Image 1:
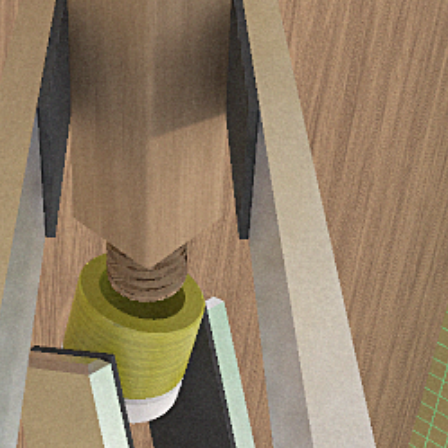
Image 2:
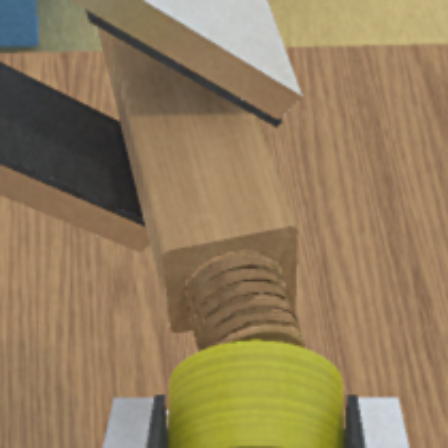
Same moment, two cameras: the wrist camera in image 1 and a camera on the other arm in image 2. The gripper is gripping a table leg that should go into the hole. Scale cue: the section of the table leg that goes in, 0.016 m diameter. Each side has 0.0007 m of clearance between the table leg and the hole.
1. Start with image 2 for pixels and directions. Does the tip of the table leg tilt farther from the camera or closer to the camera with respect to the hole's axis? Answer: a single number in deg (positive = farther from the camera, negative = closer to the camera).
-4
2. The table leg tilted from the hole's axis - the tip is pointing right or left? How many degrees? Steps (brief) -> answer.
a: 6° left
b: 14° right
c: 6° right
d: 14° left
Tip at (255, 362)
50 mm back along its center line: (184, 121)
If it were straight, that would be at (255, 99)
The difference has a component of 71.9 px left
At about 6.0 px/mm, that's 71.9 / 6.0 = 12.0 mm
Its rear end leans asin(12.0 / 50) = 14° that way, so its tip points right
Final answer: b
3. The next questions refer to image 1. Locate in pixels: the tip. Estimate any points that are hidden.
(146, 274)
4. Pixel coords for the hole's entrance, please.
(142, 289)
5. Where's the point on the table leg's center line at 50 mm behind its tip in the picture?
(148, 56)
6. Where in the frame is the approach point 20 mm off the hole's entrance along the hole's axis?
(166, 205)
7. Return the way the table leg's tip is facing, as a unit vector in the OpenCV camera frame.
[-0.01, 0.84, 0.53]
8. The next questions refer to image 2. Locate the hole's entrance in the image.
(256, 384)
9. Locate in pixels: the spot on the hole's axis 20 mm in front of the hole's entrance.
(256, 270)
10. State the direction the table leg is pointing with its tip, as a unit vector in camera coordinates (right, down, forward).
[0.24, 0.86, -0.46]
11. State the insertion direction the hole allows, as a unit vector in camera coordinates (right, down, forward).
[0.00, 0.91, -0.41]
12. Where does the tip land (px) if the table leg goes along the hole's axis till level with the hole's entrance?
(255, 384)
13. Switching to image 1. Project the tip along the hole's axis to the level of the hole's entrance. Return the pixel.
(142, 289)
